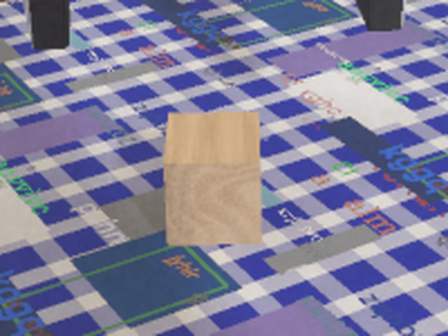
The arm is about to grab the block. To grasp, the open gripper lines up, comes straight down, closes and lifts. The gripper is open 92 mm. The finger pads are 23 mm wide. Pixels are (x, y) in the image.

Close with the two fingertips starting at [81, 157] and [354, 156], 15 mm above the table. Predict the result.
It's held firmly, and lifts cleanly.
